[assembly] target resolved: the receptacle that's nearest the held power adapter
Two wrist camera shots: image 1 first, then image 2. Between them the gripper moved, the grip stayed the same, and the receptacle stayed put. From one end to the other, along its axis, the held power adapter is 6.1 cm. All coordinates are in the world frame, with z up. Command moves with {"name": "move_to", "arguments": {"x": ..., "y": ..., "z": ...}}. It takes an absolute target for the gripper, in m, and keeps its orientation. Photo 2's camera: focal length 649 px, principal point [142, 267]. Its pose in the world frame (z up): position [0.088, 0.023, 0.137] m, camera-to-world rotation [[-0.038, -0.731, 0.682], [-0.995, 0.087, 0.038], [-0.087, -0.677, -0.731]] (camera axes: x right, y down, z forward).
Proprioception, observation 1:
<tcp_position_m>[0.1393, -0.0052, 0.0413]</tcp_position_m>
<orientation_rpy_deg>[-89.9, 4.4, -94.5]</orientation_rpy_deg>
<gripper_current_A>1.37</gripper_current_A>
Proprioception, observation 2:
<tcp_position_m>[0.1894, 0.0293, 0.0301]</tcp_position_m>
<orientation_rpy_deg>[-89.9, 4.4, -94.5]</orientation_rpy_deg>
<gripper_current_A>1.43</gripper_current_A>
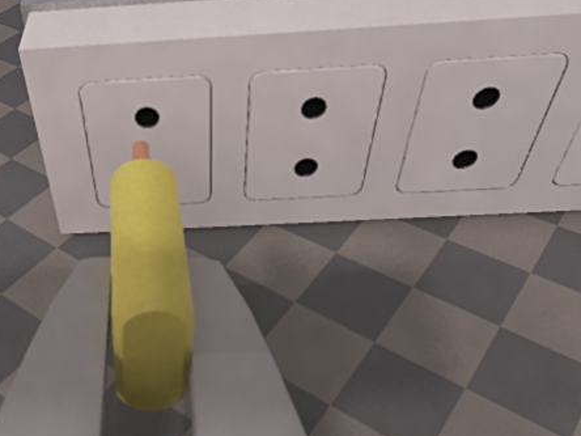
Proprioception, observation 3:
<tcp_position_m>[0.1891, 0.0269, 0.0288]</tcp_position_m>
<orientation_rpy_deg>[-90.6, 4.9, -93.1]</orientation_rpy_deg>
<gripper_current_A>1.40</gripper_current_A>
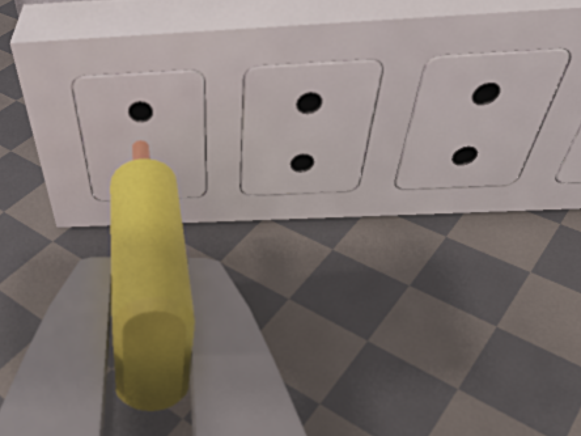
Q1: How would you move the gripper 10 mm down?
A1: {"name": "move_to", "arguments": {"x": 0.1891, "y": 0.0269, "z": 0.0188}}

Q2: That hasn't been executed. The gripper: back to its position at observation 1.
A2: {"name": "move_to", "arguments": {"x": 0.1393, "y": -0.0052, "z": 0.0413}}

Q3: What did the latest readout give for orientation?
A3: [-90.6, 4.9, -93.1]
